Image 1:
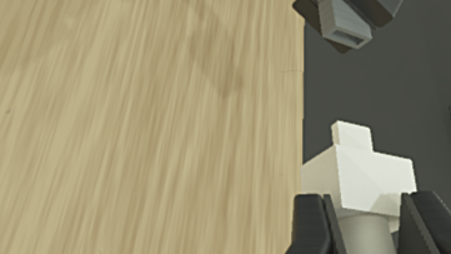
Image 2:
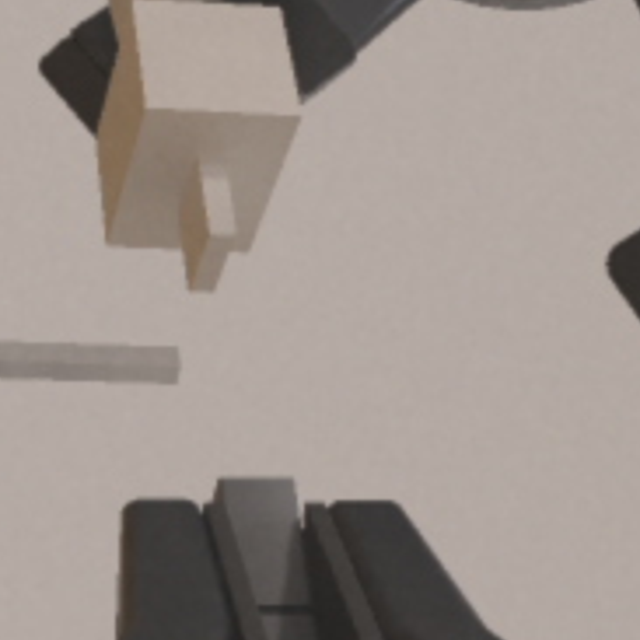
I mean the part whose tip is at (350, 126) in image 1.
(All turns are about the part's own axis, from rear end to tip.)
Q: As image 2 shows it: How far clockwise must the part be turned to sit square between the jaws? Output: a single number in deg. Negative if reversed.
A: 28.2
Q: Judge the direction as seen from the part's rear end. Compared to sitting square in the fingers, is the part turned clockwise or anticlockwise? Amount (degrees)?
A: 28.2 deg clockwise
